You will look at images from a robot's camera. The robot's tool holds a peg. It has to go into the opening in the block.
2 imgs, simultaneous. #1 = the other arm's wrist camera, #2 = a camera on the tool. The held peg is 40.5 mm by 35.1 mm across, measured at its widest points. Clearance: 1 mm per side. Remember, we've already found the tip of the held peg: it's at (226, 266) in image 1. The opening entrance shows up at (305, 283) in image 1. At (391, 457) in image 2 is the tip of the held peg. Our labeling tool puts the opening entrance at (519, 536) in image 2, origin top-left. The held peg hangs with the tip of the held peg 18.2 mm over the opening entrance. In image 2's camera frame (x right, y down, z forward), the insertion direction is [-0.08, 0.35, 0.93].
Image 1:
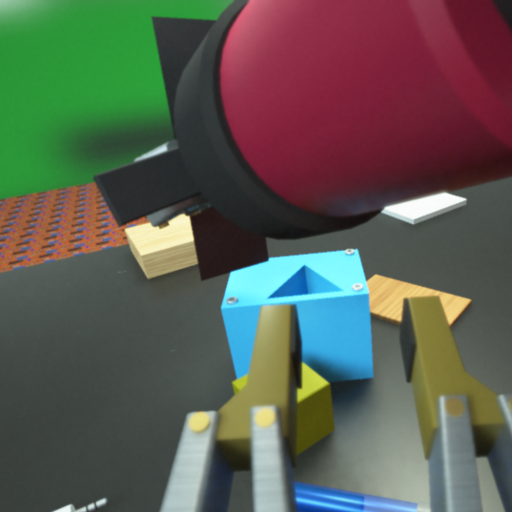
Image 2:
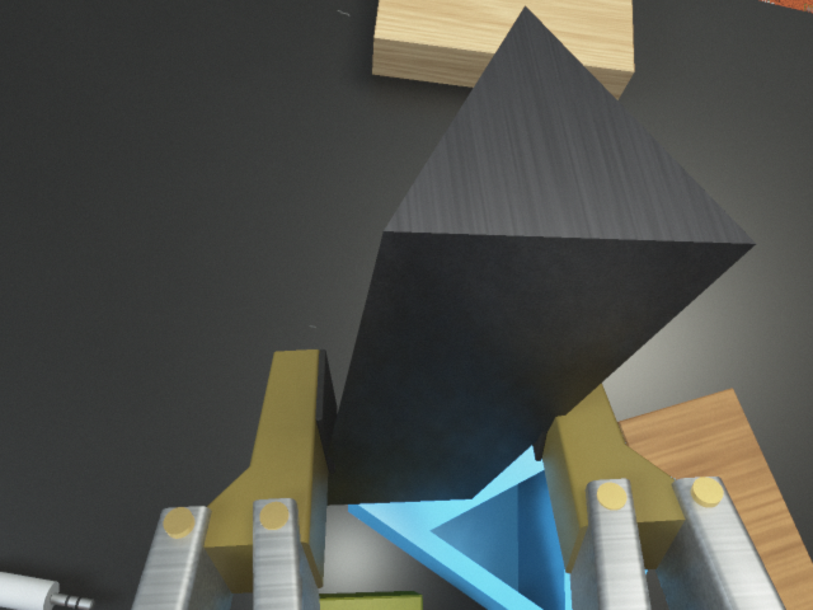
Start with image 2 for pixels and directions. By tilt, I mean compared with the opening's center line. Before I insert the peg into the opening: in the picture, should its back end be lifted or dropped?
Dropped
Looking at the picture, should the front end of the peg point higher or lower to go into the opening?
higher
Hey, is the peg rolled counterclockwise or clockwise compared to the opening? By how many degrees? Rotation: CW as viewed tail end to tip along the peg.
37 deg counterclockwise
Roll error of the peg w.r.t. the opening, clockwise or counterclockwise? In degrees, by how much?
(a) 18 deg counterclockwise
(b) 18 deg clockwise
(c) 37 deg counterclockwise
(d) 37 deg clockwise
c
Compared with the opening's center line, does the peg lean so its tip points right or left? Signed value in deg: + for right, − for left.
-5
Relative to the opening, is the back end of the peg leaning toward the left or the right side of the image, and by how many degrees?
Toward the right side, 5 degrees
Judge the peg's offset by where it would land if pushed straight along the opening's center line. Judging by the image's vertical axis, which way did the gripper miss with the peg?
Up
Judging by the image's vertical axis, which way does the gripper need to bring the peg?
Down
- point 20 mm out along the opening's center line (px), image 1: (301, 252)
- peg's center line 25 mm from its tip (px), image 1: (219, 222)
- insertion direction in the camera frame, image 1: [0.08, 0.88, 0.47]
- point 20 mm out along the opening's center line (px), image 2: (537, 534)
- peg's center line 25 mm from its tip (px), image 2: (408, 426)
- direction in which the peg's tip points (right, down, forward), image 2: [-0.17, 0.47, 0.86]
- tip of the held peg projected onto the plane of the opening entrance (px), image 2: (387, 466)
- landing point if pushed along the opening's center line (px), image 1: (232, 295)
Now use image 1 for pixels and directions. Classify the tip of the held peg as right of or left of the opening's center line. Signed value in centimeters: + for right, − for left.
-4.16
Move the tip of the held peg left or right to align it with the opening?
right
